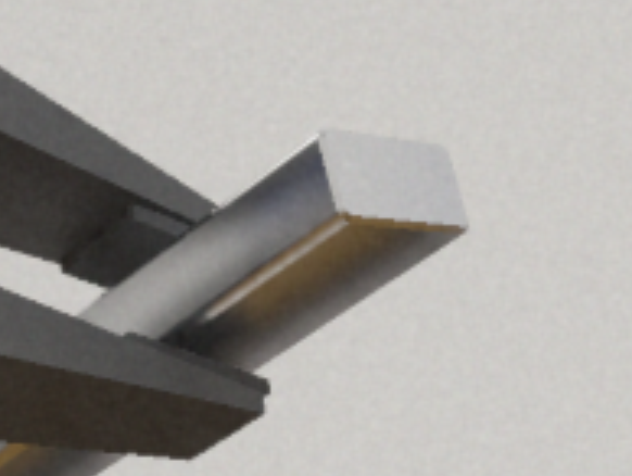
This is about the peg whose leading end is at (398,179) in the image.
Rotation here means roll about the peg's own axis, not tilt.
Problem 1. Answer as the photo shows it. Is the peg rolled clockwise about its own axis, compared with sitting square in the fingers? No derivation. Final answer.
no
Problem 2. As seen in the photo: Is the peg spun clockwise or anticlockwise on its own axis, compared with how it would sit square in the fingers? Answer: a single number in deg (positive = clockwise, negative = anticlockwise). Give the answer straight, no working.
-16
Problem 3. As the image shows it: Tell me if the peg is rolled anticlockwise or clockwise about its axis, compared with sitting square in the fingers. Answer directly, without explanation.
anticlockwise
